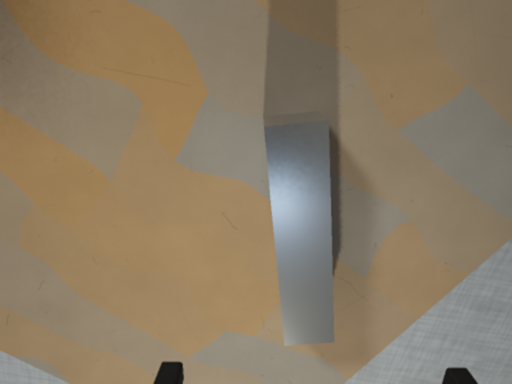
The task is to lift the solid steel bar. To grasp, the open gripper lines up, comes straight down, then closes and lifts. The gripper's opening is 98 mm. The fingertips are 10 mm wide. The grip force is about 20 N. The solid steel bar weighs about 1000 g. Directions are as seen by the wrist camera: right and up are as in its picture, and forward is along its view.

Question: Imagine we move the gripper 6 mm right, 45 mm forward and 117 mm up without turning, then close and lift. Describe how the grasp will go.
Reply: The fingers miss it, and close on air.

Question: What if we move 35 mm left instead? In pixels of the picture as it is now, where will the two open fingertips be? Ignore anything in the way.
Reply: (89, 371) and (349, 377)
